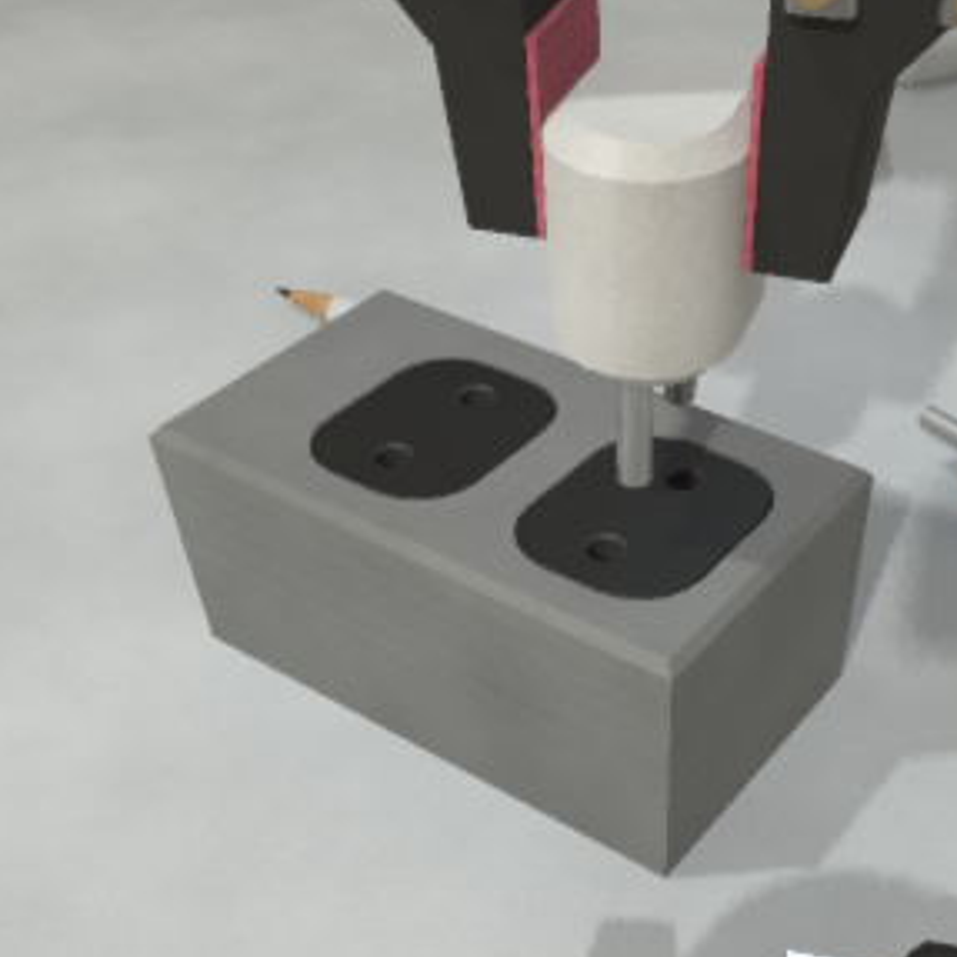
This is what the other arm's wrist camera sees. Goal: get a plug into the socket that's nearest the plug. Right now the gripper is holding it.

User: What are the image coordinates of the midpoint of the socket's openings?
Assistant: [646, 512]
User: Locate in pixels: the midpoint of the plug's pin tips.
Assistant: [657, 438]
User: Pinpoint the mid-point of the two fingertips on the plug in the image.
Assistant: [668, 216]
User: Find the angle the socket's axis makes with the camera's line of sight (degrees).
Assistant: 54.2°
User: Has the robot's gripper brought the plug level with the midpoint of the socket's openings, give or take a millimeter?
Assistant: No
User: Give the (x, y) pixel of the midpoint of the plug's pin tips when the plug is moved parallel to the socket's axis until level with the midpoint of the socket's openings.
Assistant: [656, 502]
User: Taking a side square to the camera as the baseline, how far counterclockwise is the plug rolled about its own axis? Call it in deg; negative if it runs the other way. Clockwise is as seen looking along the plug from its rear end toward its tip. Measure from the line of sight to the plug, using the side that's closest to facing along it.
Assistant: -17.4
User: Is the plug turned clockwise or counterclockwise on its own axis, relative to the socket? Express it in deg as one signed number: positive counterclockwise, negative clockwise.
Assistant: 16.1
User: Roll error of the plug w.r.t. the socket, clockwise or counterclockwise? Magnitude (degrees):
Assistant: Counterclockwise, 16.1°
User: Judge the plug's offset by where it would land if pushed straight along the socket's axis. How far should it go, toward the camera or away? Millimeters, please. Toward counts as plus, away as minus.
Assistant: +2.3 mm
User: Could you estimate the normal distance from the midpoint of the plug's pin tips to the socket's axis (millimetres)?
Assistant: 2.7 mm
